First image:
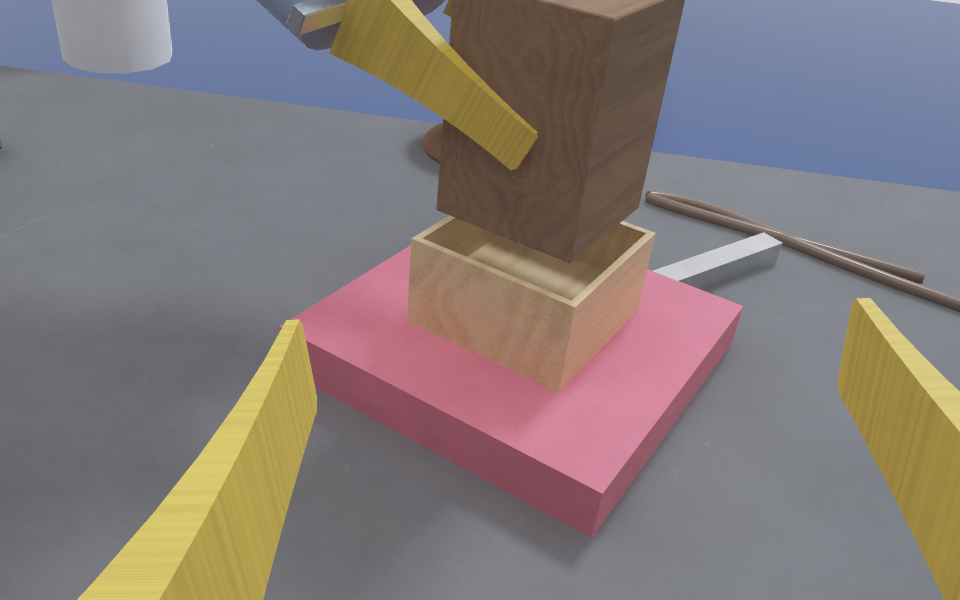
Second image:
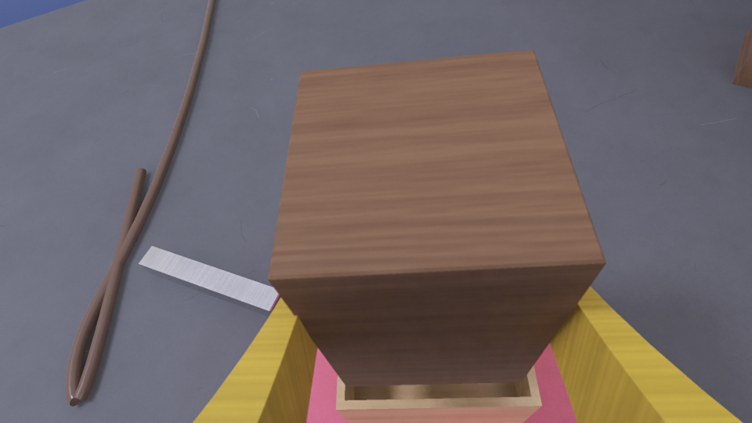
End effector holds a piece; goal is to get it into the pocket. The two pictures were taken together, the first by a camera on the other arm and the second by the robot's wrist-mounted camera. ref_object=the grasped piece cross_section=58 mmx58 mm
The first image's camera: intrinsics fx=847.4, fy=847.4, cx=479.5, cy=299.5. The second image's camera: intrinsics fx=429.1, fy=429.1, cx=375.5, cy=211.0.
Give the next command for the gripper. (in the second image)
It's lined up and straight, so push it straight in.
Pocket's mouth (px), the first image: [537, 235]
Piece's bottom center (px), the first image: [540, 209]
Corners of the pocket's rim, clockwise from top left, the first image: [422, 238], [510, 183], [646, 233], [571, 300]
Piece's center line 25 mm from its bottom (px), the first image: [549, 150]
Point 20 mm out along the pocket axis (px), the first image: [544, 189]
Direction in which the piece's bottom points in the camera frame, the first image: [-0.10, 0.83, 0.54]
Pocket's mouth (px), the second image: [429, 310]
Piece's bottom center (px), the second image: [426, 302]
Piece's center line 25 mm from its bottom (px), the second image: [425, 272]
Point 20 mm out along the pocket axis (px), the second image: [429, 288]
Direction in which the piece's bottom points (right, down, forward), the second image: [0.11, 0.56, 0.82]
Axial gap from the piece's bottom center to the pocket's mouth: 10.6 mm
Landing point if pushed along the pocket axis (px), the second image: [426, 313]
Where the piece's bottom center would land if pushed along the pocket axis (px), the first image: [536, 233]
